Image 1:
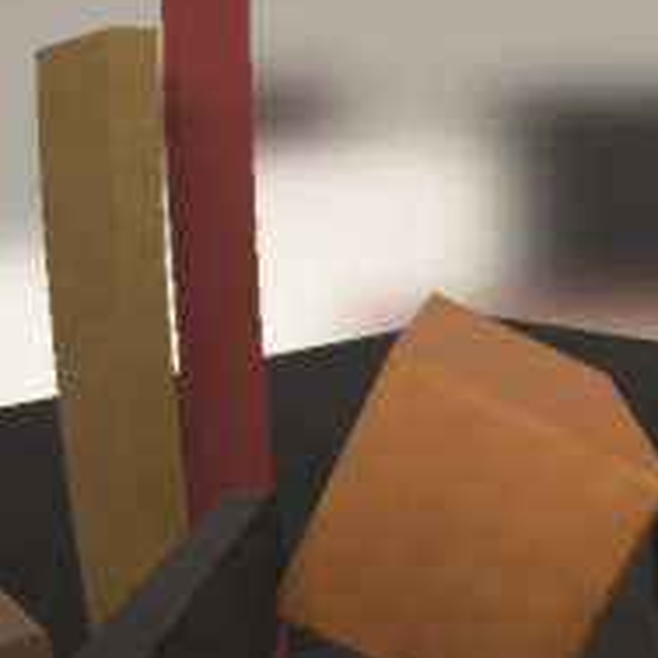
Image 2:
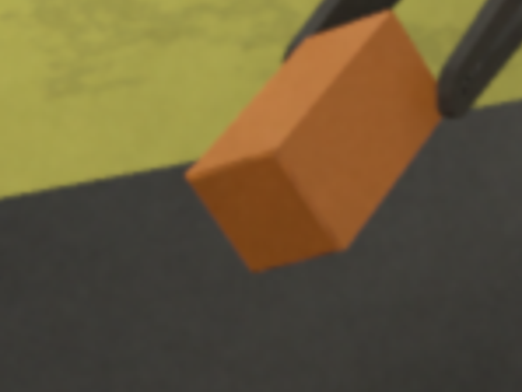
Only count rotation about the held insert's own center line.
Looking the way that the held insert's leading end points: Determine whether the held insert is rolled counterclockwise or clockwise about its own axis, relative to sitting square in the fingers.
Clockwise
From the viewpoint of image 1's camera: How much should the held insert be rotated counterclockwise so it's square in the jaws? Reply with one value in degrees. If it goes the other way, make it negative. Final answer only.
27.1
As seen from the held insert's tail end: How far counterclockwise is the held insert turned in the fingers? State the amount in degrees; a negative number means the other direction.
-27.1
